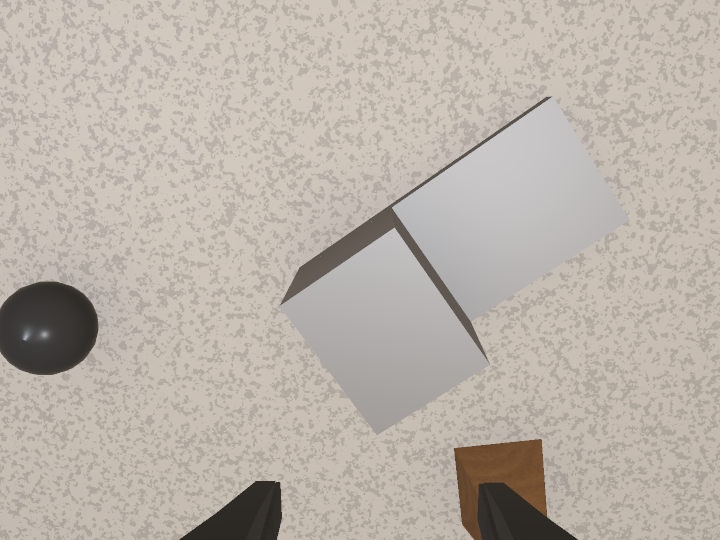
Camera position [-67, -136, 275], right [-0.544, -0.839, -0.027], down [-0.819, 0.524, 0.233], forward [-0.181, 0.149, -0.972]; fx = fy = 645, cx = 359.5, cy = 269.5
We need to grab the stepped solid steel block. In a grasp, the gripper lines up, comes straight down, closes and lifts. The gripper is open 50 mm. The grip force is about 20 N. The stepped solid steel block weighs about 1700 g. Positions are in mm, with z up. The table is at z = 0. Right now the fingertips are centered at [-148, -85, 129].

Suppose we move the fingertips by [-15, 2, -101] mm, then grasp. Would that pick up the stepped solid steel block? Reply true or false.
false

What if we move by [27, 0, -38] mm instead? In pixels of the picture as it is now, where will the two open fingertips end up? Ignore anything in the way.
[249, 360] and [413, 360]

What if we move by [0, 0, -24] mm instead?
[293, 451] and [465, 452]

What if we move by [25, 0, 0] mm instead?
[224, 424] and [426, 425]

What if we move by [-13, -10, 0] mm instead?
[342, 518] and [538, 520]
